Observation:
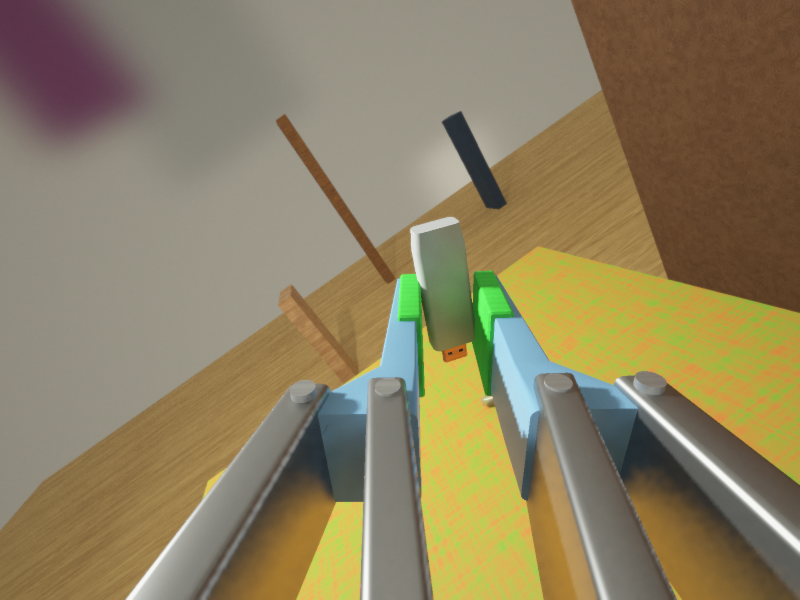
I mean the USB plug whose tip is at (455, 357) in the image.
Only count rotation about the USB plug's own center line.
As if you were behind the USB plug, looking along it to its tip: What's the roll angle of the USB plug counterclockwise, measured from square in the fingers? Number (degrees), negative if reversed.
+15
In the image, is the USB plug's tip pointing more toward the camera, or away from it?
away
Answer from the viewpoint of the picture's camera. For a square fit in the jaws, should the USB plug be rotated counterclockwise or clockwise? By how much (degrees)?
clockwise, 15°
